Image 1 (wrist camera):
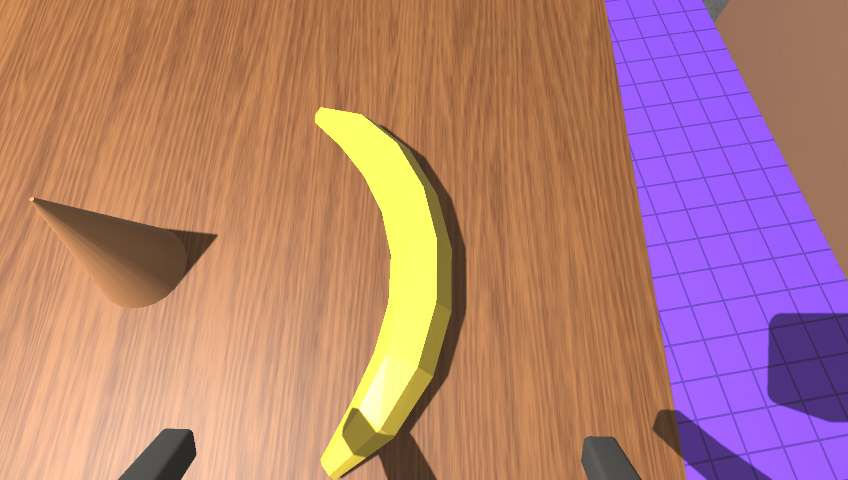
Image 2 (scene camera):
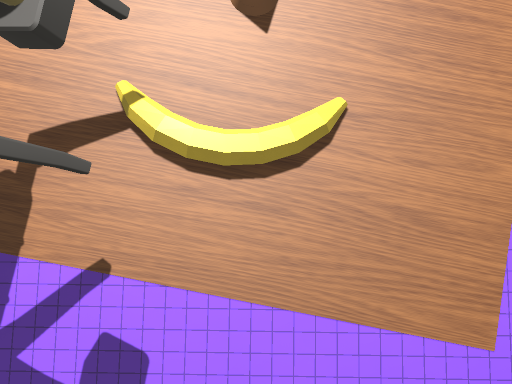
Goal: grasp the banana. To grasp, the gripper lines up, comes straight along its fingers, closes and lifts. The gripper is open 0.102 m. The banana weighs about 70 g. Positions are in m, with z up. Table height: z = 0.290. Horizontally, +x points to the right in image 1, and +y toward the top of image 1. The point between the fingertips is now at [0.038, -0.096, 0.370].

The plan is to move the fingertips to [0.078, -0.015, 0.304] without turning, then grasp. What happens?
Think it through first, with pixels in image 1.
Open fingertips: [380, 246] and [605, 249]
Their height above the table: 0.014 m
Way in: clear.
The fingers overlap it by 0.017 m from their tips.
Width at the pads: 0.027 m
Once gripped, the pads press on it head-on.
Weight: about 70 g
Center of mass: [396, 255]
The pads can hold that.
Answer: It's held firmly, and lifts cleanly.
